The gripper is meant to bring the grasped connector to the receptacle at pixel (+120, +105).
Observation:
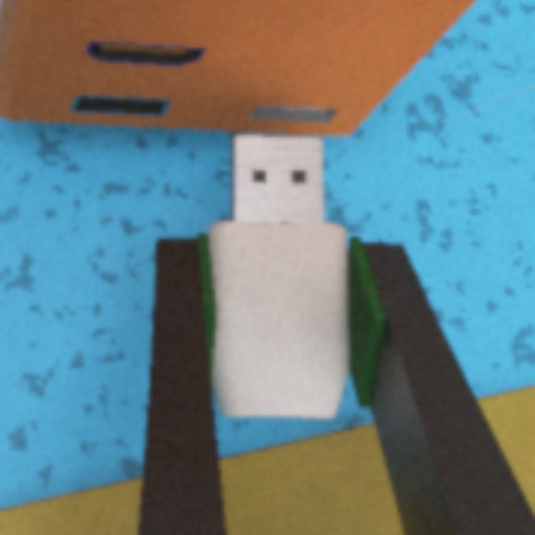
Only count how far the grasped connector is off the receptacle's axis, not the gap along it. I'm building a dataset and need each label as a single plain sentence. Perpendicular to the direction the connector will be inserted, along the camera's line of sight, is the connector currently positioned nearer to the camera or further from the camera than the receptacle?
It is positioned nearer to the camera.
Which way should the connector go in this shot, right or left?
It should go left.
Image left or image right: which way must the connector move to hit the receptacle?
Image left
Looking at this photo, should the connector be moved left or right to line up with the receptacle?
It should be moved left.
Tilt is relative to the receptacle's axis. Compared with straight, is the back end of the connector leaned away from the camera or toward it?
Away from the camera
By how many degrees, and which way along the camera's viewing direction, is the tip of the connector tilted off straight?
7° toward the camera
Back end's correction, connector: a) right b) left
a
